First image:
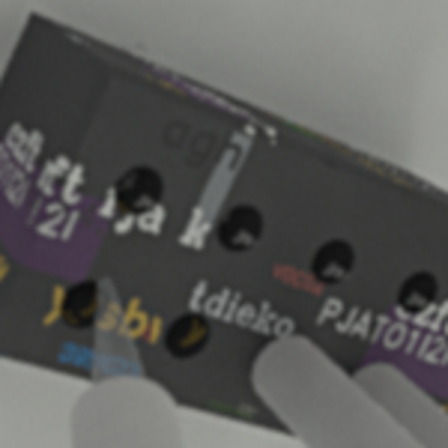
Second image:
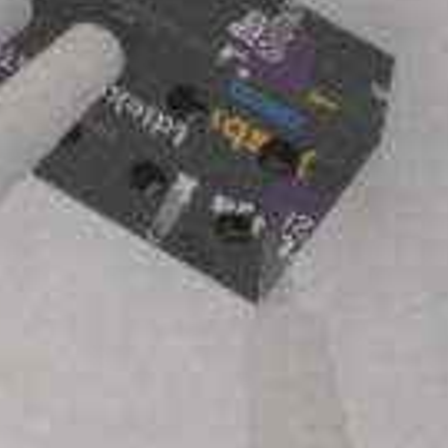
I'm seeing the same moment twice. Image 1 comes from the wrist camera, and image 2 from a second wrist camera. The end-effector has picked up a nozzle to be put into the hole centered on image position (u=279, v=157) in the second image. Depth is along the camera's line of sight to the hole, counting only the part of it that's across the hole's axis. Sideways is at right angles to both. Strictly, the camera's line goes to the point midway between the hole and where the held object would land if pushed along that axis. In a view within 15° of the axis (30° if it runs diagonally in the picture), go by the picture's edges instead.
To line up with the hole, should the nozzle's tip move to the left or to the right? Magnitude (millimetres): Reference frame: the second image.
2.5 mm left
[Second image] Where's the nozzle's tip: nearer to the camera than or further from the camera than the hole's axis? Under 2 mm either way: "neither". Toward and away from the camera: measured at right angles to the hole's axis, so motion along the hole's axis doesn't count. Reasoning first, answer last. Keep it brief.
The second image: tip at (269, 234), hole at (279, 157)
The first image: tip at (105, 282), hole at (84, 304)
Let g be the gap along the axis, d the offset away from the second image's camera, and s the offset to the right in the second image
s ≈ 2.5 mm
In the second image it looks 10.3 mm out along the axis: 0.55 g + 0.84 d - 0.02 s = 10.3
In the first image it looks -0.6 mm out along the axis: 0.57 g - 0.57 d - 0.6 s = -0.6
Solving: g = 8.4 mm, d = 6.8 mm
So: Further
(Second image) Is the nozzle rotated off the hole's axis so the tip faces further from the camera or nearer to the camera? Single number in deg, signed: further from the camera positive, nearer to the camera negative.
10
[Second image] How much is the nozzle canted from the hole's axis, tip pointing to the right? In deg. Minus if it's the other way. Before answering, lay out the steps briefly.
Tip at (269, 234)
30 mm back along its center line: (292, 394)
If it were straight, that would be at (208, 406)
The difference has a component of 73.8 px to the right
At about 9.94 px/mm, that's 73.8 / 9.94 = 7.4 mm
Its rear end leans asin(7.4 / 30) = 14° that way, so its tip points to the left
So: -14
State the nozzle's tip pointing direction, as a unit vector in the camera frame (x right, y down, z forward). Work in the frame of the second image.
[0.00, -0.35, 0.94]
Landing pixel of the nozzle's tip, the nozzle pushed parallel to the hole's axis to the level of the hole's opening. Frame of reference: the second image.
(281, 200)
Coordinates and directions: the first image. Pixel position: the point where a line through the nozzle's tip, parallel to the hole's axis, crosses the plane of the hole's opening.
(80, 249)
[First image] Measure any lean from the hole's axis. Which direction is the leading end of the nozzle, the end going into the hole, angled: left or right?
right
